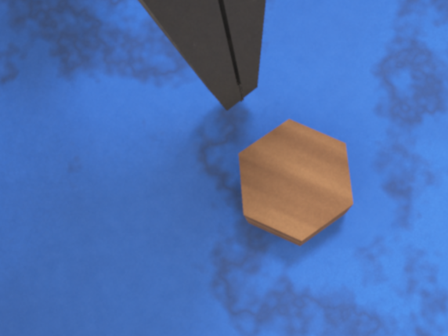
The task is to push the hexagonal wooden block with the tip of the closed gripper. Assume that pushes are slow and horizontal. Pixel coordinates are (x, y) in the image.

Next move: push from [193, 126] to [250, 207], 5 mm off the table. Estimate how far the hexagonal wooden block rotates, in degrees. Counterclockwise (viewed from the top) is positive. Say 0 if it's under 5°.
28
